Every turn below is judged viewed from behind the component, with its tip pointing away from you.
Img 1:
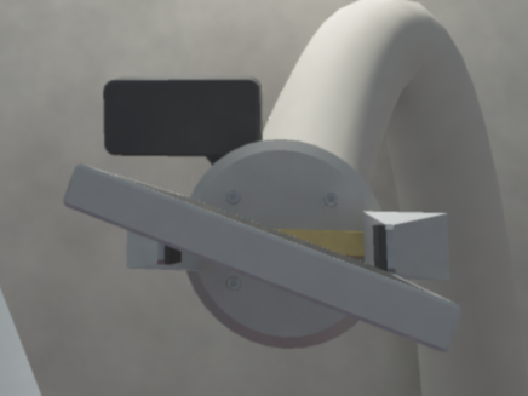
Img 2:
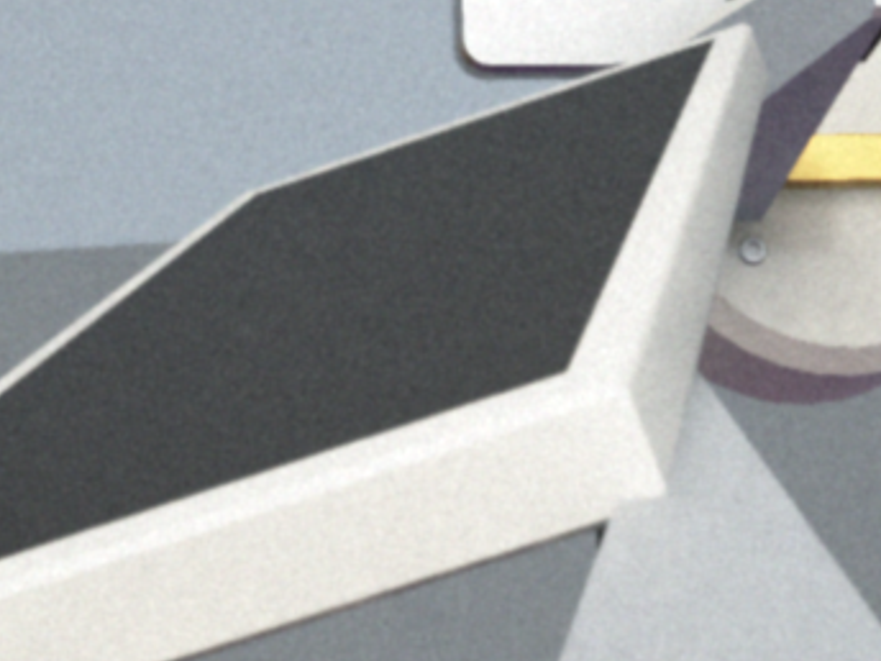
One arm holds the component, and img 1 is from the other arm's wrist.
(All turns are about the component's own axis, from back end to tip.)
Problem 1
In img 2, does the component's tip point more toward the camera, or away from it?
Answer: Away
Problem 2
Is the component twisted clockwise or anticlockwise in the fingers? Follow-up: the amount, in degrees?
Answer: Anticlockwise, 19 degrees
